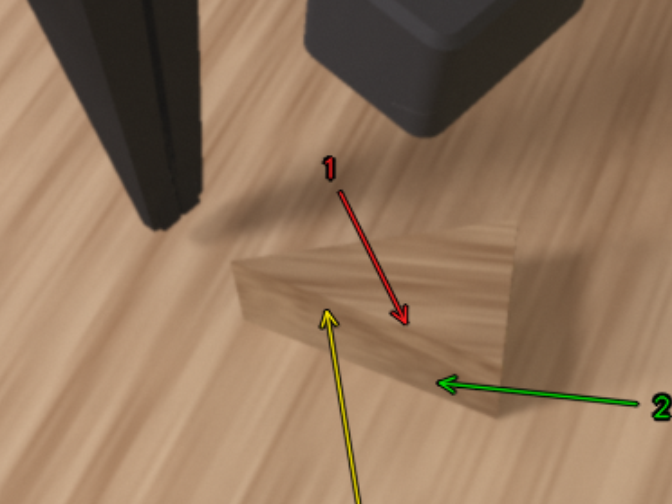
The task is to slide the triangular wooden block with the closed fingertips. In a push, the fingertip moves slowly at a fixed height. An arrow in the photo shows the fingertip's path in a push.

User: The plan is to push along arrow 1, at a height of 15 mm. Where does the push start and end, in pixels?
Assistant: From [340, 192] to [405, 322]

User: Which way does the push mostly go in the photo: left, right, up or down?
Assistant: down

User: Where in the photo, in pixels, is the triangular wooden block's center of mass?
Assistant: [416, 309]

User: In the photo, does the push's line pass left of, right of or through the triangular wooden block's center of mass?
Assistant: Left of it

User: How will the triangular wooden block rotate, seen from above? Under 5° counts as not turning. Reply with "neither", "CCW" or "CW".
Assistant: CCW
